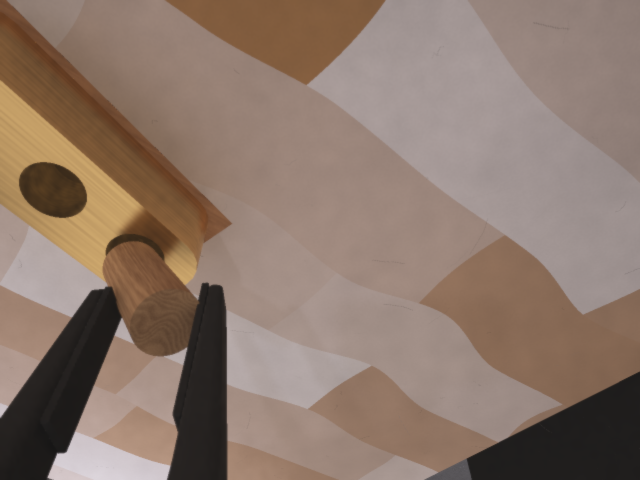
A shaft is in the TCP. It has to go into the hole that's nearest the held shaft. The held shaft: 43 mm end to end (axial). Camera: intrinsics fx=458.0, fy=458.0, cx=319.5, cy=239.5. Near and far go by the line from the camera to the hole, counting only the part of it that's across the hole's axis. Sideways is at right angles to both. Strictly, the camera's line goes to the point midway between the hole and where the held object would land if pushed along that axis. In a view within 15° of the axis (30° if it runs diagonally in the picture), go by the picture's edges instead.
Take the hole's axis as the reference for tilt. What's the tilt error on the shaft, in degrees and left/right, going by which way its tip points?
16° left
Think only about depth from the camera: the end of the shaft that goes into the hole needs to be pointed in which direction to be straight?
Toward the camera
